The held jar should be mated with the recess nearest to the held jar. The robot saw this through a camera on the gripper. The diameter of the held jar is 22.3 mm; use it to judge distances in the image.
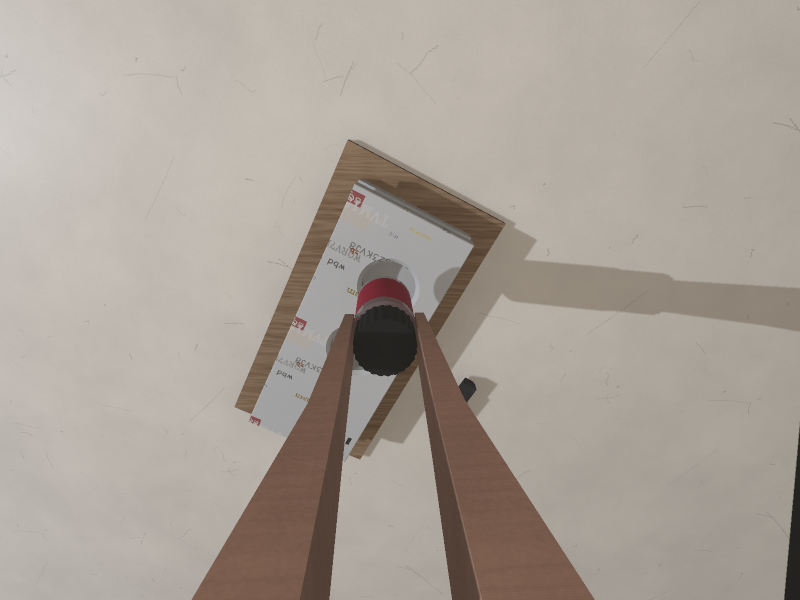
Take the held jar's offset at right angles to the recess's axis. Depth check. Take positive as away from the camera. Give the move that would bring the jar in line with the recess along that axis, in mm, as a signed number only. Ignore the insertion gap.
+3.1

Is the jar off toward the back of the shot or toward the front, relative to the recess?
Toward the front

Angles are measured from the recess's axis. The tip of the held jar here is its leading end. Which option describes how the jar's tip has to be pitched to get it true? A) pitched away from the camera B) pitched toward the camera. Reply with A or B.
B

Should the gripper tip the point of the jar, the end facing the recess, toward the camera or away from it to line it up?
Toward the camera

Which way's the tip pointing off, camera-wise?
Away from the camera.

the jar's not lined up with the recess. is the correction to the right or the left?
to the right

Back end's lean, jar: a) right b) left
a

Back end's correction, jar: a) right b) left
b

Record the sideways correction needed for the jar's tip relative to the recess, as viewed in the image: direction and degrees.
Right, 5°
